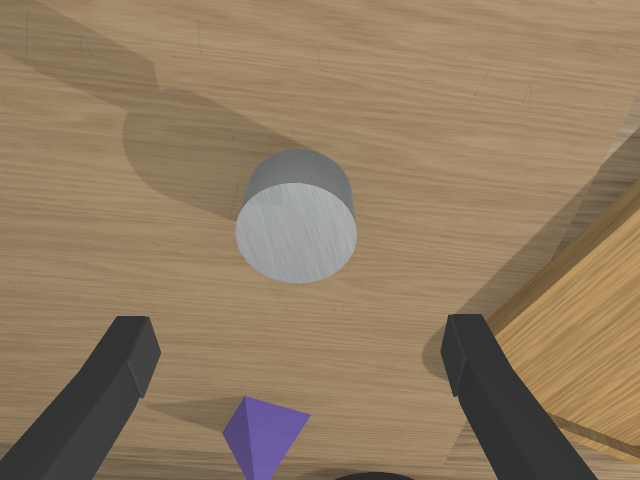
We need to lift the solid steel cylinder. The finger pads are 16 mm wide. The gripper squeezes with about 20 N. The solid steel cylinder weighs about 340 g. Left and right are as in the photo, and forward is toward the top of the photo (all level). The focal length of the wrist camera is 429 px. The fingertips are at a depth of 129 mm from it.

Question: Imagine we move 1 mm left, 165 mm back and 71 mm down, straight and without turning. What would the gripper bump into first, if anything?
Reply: The pyramid

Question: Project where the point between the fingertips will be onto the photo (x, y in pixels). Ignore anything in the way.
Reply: (309, 426)

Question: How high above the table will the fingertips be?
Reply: -4 mm

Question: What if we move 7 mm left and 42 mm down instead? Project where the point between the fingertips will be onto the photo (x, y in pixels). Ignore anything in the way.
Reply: (285, 251)

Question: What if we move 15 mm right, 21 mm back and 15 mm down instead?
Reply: (343, 343)
